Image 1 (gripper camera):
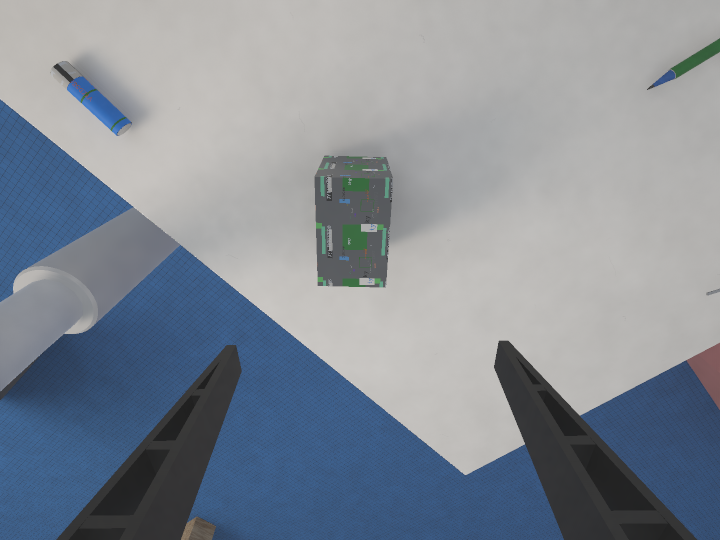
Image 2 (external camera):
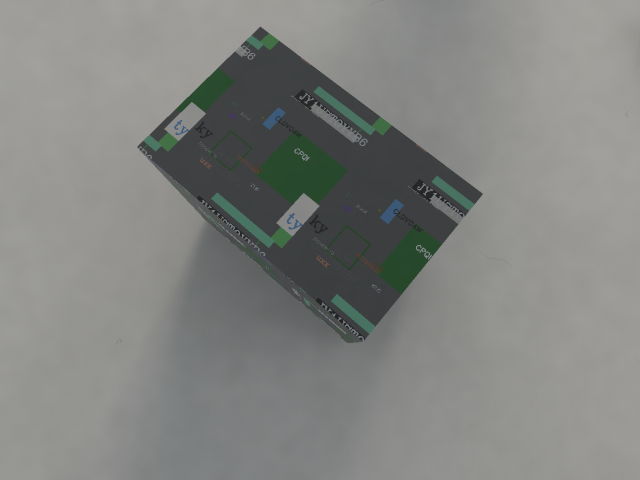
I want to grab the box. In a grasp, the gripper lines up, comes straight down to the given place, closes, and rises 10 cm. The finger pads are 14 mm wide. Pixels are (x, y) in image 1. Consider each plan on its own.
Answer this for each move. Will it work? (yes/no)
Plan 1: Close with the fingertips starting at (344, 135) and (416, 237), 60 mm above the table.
no
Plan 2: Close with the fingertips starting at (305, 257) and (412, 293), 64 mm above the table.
no
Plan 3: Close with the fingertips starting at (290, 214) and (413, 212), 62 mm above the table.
yes
